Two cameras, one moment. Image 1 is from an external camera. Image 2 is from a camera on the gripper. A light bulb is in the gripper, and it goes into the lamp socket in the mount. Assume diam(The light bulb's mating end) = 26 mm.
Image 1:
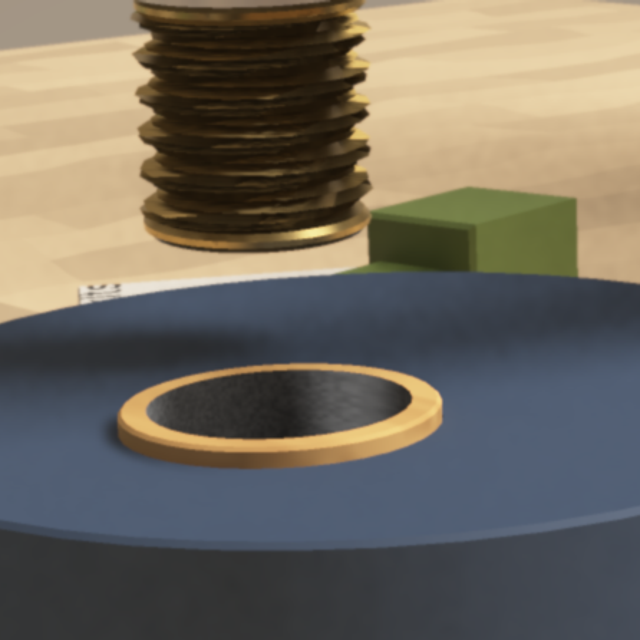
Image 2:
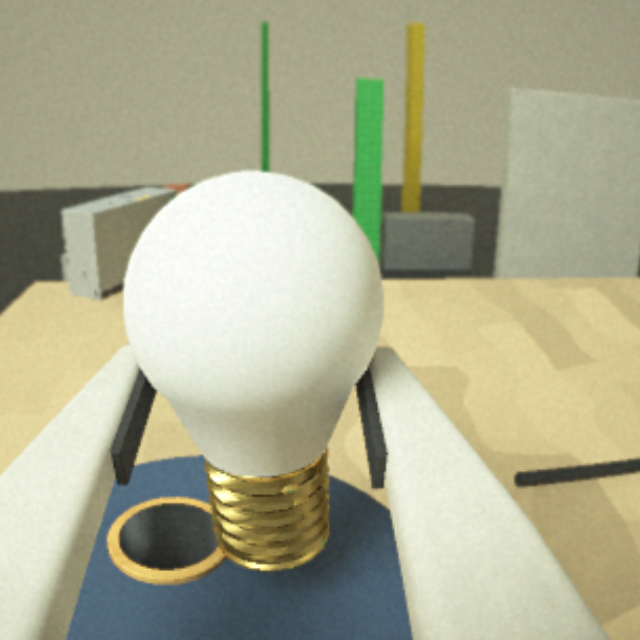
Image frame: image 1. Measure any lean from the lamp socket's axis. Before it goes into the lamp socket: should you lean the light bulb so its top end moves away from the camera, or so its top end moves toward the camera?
away

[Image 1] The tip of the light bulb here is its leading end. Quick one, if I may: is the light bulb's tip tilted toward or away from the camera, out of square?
Away

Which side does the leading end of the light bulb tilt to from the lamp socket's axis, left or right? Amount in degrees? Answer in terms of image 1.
left, 1 degree

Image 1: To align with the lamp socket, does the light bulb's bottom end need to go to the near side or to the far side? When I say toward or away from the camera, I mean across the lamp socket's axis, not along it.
near side
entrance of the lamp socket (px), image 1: (278, 402)
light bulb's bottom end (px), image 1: (257, 227)
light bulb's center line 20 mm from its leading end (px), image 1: (251, 45)
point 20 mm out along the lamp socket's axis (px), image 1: (268, 204)
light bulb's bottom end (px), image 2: (272, 535)
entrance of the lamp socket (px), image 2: (169, 534)
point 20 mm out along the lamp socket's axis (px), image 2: (161, 472)
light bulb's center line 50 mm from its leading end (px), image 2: (255, 330)
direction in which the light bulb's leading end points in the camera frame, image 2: [0.05, 0.95, 0.30]
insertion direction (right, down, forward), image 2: [0.00, 0.95, 0.30]
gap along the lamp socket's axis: 12.2 mm
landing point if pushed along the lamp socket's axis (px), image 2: (273, 573)
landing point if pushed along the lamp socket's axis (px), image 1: (262, 335)
